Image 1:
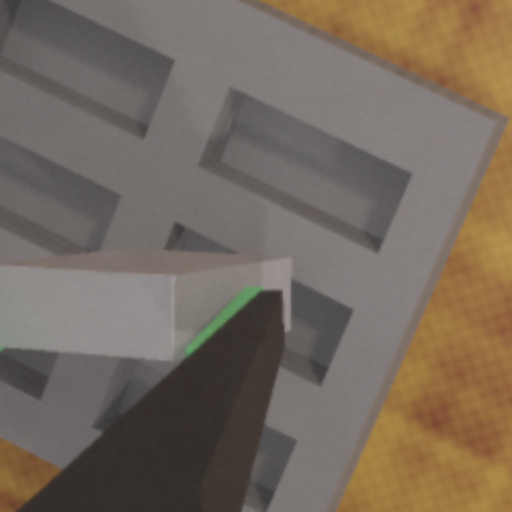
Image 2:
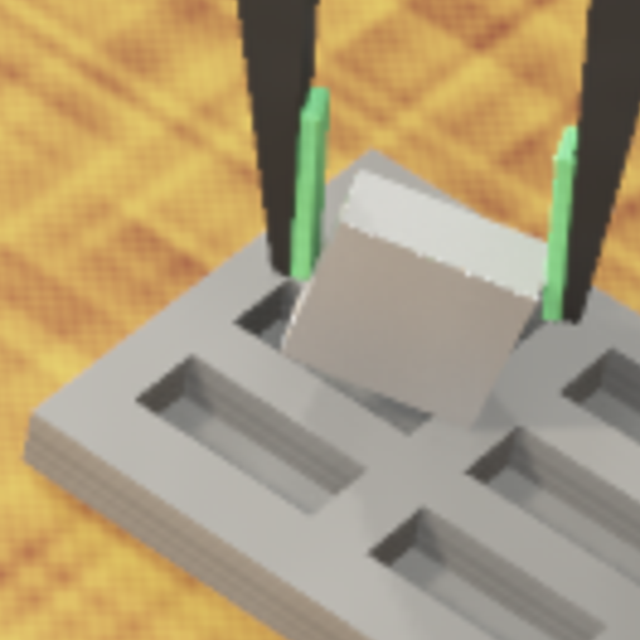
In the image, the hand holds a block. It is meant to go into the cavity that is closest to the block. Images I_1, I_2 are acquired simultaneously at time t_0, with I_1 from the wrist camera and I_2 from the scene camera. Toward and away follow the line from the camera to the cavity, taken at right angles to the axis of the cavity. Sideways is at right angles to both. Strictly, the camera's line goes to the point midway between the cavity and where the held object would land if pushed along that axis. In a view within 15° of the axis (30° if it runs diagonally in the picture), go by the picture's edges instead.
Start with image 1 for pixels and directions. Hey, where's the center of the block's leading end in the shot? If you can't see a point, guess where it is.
(207, 288)
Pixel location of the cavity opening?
(247, 304)
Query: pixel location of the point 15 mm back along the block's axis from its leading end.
(124, 303)
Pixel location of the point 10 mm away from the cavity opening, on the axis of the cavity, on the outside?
(209, 322)
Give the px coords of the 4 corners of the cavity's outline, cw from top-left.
(175, 221), (354, 309), (320, 386), (143, 298)
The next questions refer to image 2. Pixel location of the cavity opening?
(348, 356)
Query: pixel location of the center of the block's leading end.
(383, 365)
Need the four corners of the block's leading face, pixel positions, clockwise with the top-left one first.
(297, 300), (486, 376), (469, 430), (278, 354)
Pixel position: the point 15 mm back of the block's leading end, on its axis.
(427, 276)
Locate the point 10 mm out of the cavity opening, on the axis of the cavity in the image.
(365, 287)
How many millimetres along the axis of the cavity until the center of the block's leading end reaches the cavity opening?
2.0 mm
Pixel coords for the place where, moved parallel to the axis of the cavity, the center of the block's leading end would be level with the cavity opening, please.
(379, 379)
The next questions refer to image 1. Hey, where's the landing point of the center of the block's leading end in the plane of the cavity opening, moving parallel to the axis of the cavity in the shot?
(215, 284)
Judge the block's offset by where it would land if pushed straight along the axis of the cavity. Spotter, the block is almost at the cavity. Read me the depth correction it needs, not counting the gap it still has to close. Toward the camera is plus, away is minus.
+2.6 mm
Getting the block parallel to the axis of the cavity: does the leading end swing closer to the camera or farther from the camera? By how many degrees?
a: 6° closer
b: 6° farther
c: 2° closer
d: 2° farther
b
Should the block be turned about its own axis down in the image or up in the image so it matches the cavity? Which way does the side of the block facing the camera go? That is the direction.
down
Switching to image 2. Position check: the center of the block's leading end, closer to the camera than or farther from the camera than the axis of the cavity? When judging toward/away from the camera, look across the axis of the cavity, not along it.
closer
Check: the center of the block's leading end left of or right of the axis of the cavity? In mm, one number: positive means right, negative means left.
3.8
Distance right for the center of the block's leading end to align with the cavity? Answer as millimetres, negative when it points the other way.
-3.8
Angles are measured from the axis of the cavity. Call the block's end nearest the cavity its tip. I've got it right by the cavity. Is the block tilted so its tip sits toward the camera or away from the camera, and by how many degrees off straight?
Tip away from the camera, 5°
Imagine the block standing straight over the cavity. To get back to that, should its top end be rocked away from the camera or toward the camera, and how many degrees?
Away from the camera, 5 degrees.
